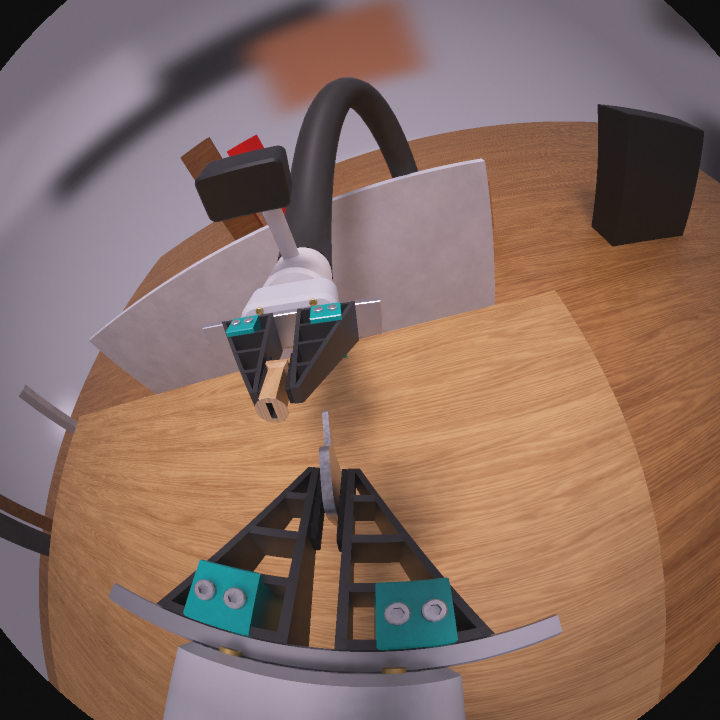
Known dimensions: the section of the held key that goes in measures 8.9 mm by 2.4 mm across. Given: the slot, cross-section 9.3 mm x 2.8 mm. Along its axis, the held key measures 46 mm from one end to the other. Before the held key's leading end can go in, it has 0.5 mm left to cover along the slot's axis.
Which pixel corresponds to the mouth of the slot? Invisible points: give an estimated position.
x=271, y=410

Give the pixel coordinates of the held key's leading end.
x=326, y=412

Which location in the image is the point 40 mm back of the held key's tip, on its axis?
x=335, y=506

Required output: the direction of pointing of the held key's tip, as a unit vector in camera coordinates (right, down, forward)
[-0.15, -0.68, 0.72]

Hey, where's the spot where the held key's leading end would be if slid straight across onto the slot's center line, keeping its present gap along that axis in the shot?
x=271, y=411

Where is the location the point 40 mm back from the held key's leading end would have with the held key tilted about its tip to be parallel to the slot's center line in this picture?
x=323, y=499

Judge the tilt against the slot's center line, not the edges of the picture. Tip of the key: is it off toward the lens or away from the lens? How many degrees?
Toward the lens, 8.6°

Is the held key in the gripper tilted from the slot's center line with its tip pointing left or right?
Left

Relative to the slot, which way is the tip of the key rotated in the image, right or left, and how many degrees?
Left, 7.4 degrees
